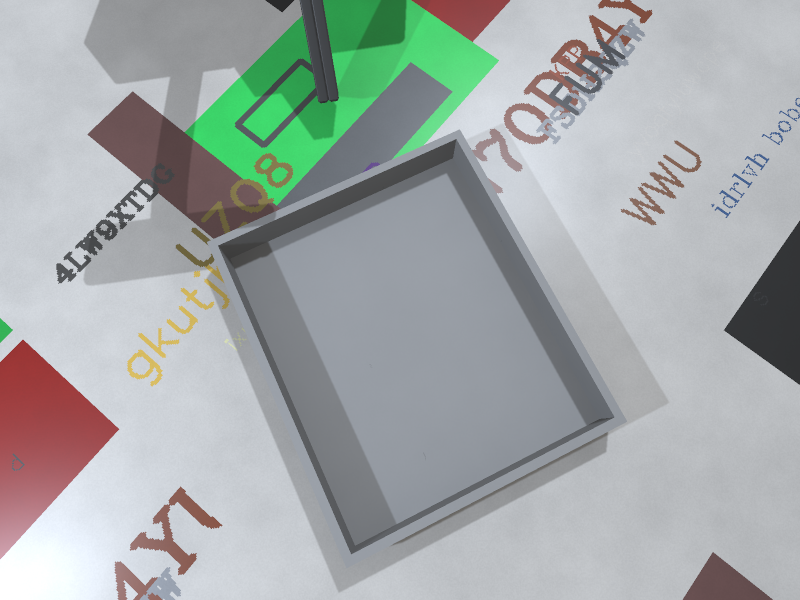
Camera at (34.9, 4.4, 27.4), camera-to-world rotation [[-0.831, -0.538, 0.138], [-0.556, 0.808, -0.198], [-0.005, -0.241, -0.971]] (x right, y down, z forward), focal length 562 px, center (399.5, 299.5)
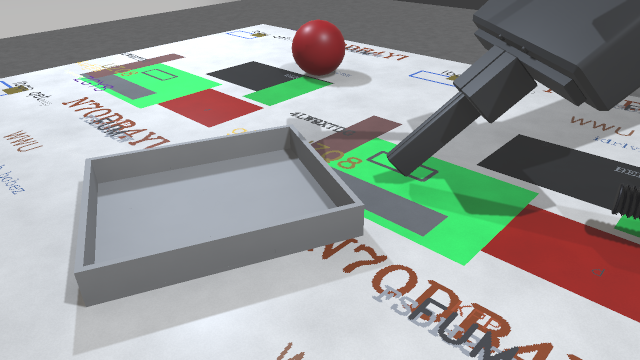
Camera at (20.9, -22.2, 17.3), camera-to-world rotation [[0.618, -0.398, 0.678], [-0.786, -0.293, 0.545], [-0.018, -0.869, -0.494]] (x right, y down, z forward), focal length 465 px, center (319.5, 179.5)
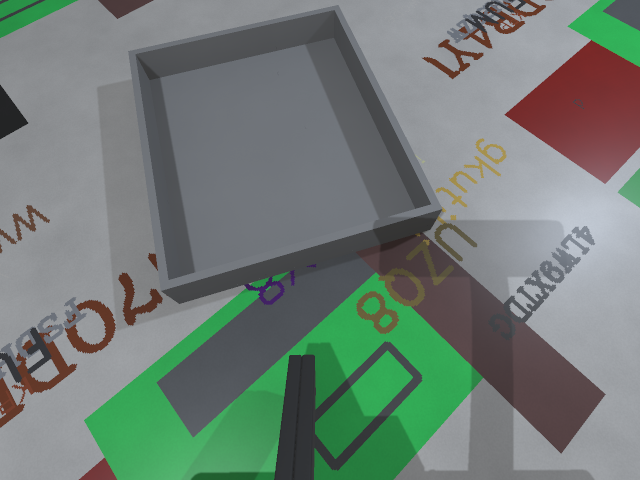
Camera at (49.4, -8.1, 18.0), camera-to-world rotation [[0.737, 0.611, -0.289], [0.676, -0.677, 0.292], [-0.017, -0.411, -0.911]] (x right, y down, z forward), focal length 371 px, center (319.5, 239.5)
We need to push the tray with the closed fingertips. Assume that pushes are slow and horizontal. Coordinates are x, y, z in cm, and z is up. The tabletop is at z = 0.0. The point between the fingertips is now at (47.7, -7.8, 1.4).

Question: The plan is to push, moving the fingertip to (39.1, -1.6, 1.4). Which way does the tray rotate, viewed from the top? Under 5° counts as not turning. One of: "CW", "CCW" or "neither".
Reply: neither

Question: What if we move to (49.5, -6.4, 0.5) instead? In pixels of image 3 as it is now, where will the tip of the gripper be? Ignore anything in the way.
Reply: (355, 378)
